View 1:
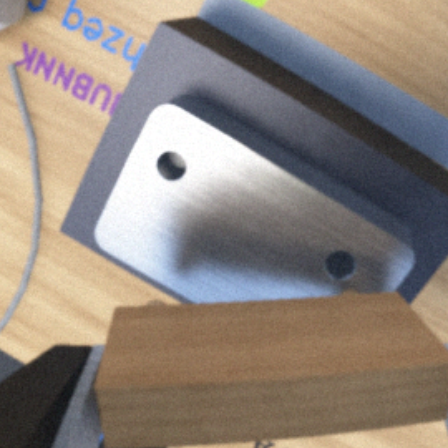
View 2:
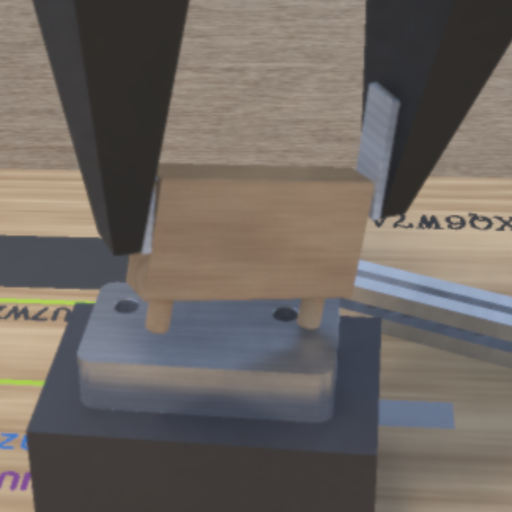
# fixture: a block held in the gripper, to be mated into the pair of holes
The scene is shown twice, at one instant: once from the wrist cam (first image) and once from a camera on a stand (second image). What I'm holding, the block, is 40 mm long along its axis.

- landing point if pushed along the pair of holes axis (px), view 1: [257, 294]
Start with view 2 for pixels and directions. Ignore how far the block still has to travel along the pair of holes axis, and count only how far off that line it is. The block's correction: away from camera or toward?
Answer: Away from the camera.
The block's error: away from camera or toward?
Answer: Toward the camera.
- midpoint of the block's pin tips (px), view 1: [254, 306]
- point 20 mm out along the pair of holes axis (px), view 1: [242, 256]
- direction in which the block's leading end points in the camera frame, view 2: [-0.14, 0.94, 0.32]
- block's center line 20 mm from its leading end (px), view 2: [247, 251]
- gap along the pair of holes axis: 5.6 mm
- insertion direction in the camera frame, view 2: [0.05, 0.87, 0.49]
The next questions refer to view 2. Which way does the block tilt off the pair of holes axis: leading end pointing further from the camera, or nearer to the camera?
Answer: nearer
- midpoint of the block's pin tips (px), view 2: [233, 327]
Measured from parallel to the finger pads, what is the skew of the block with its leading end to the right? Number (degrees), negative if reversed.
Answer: -8.1
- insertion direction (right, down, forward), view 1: [0.09, -0.38, 0.92]
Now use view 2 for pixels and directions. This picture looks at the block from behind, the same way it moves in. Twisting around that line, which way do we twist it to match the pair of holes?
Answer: Clockwise.
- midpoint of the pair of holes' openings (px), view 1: [256, 216]
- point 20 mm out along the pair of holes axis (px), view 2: [203, 242]
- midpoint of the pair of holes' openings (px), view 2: [205, 310]
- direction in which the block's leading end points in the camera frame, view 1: [-0.15, -0.28, 0.95]
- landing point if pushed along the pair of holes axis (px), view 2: [234, 346]
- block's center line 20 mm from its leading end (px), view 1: [266, 350]
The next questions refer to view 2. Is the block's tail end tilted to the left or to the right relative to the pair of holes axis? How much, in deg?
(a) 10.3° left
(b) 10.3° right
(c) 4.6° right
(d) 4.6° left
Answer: b
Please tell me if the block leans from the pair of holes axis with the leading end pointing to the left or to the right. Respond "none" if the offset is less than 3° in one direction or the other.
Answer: left
